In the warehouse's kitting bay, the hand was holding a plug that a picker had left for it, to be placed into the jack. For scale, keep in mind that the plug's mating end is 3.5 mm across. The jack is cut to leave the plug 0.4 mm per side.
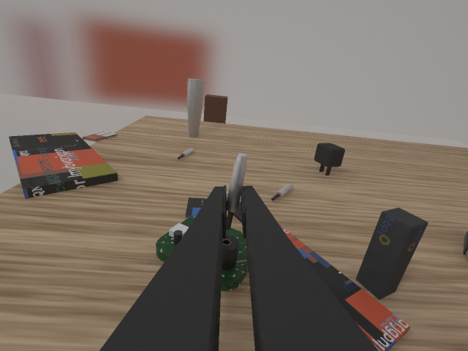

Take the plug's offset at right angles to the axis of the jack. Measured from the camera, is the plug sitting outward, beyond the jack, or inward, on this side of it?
Outward
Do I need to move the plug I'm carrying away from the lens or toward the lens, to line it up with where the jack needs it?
I need to move it toward the lens.
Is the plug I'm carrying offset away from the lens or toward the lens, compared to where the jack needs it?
It's offset away from the lens.
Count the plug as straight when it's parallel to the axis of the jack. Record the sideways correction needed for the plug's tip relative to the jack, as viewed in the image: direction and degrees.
Right, 4°
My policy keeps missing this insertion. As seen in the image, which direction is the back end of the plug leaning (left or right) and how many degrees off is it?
Right, 4 degrees
